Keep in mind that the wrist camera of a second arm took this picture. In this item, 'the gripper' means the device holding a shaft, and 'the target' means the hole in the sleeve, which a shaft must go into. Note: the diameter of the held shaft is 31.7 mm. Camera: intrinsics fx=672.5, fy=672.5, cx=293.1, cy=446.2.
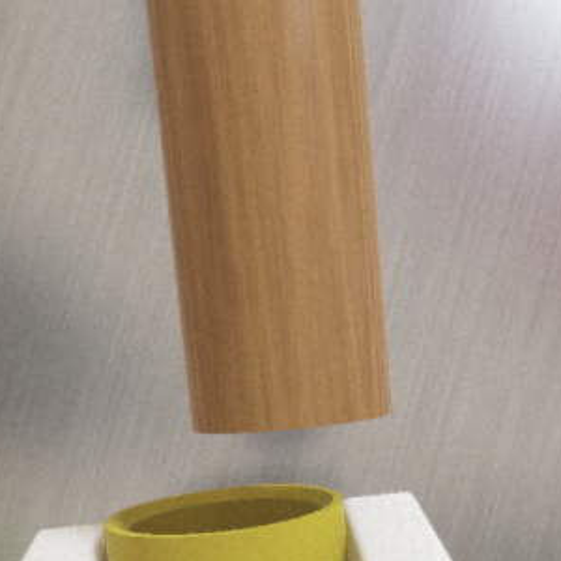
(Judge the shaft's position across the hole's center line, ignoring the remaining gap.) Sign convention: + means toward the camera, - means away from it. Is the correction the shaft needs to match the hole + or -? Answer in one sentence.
The correction is -.
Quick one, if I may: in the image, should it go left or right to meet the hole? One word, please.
left
